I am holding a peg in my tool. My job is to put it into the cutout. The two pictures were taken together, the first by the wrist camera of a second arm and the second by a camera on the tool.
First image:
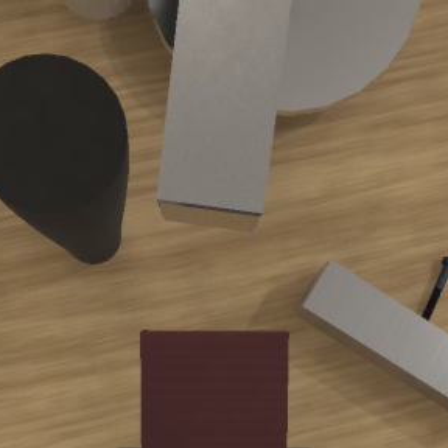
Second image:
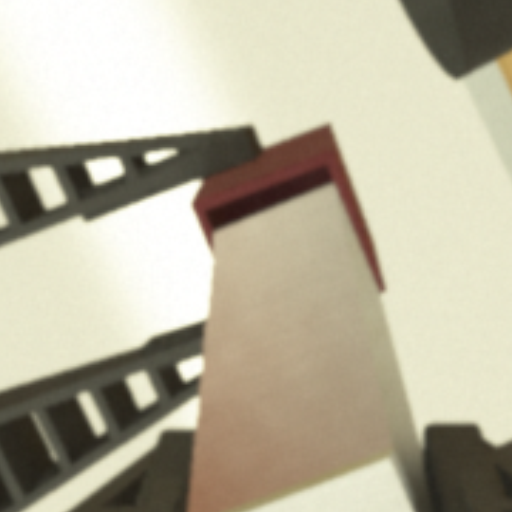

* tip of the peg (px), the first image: [209, 218]
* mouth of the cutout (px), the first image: [215, 331]
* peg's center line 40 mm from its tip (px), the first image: [232, 28]
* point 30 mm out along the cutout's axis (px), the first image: [216, 191]
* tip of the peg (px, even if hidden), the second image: [298, 263]
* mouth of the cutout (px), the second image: [288, 248]
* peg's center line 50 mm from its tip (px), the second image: [311, 385]
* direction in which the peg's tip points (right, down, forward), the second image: [-0.04, -0.41, 0.91]
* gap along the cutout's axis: 25 mm
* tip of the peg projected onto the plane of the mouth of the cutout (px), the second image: [299, 235]
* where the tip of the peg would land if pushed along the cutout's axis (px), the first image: [208, 331]

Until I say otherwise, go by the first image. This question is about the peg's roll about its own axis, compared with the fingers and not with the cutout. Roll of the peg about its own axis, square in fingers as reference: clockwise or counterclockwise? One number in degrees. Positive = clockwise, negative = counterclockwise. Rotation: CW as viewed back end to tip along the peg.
-21

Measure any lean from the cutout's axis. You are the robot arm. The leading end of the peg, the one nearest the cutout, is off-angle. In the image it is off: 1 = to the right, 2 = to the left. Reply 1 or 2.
2

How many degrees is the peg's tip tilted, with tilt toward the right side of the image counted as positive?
-7°

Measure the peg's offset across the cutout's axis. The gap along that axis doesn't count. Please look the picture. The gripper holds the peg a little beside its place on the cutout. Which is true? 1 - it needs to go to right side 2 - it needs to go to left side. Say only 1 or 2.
1

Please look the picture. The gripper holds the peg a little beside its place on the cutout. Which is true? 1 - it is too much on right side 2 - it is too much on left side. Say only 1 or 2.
2

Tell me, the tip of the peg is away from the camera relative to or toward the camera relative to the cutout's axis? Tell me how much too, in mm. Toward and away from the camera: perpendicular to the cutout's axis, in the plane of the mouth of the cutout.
away, 3 mm

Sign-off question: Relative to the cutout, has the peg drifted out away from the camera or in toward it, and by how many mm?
Out away from the camera, 3 mm

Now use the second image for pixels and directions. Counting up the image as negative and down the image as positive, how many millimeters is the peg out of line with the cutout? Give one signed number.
-3 mm

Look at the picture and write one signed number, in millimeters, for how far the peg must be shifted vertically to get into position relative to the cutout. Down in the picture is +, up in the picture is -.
+3 mm
